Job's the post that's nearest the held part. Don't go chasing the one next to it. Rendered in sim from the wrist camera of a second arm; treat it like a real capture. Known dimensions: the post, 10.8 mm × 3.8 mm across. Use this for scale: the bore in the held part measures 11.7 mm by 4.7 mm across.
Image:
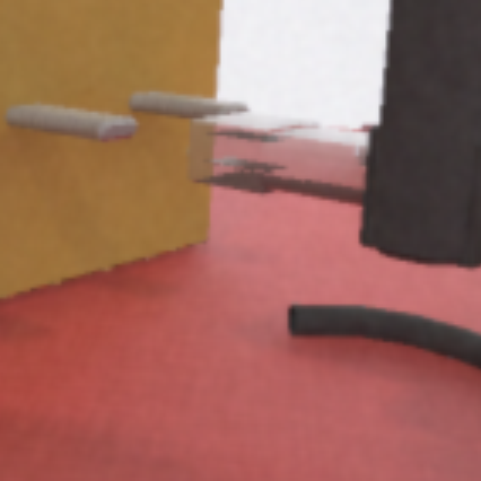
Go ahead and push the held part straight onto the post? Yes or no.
Yes. It's lined up and straight, so guide it straight on.
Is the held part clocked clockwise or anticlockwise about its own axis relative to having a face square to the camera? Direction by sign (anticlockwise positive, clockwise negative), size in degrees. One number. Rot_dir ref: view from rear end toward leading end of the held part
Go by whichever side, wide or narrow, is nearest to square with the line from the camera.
11
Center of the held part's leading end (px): (217, 145)
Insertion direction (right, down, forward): [-0.73, -0.16, 0.67]
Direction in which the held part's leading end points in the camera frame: [-0.73, -0.16, 0.67]
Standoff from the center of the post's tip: 20.4 mm
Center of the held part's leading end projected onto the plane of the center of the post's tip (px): (121, 130)
